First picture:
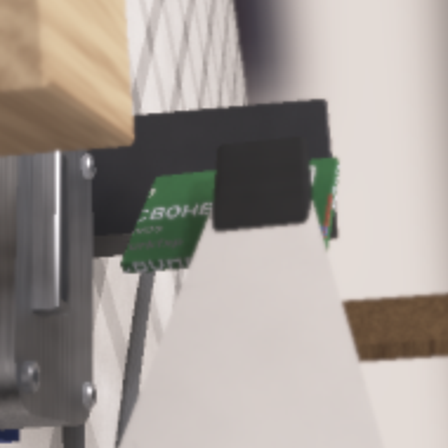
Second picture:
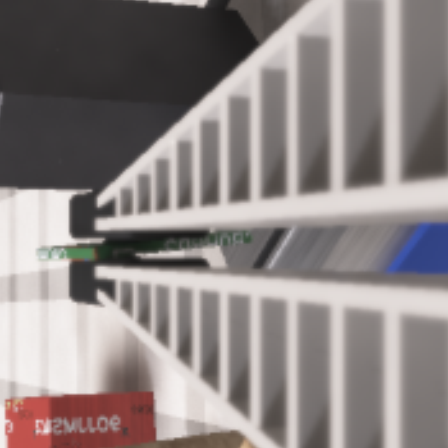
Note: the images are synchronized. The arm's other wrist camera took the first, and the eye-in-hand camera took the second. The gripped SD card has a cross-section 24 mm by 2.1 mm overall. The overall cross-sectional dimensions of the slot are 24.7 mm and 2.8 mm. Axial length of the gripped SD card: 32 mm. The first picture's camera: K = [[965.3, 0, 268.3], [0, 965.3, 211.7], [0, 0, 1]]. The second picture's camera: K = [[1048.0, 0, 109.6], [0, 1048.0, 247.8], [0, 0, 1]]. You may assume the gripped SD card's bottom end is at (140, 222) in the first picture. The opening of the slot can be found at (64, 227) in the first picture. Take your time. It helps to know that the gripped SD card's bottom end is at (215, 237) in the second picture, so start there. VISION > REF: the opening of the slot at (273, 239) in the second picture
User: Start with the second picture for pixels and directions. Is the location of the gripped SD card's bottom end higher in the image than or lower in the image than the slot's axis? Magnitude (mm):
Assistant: 0.3 mm higher
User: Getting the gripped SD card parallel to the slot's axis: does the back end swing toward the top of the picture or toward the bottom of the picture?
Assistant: Up
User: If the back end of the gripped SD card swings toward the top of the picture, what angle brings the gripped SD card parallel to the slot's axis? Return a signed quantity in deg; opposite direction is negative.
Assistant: 6
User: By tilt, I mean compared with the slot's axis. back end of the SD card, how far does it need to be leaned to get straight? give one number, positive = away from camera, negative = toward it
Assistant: +7°
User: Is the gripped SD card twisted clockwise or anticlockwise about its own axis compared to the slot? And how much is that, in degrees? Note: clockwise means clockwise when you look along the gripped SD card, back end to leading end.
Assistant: 40° clockwise
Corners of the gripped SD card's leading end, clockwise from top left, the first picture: (155, 176), (158, 186), (123, 274), (119, 263)
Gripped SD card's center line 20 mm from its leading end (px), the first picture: (258, 211)
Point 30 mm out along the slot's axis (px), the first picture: (245, 212)
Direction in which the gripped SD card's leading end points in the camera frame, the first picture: [-0.97, 0.10, 0.23]
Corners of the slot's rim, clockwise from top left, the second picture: (297, 191), (302, 202), (252, 284), (248, 273)
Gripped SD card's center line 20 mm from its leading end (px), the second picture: (123, 247)
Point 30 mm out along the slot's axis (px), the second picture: (130, 237)
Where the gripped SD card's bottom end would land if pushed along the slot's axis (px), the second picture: (273, 238)
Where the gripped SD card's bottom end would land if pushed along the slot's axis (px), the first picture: (64, 228)
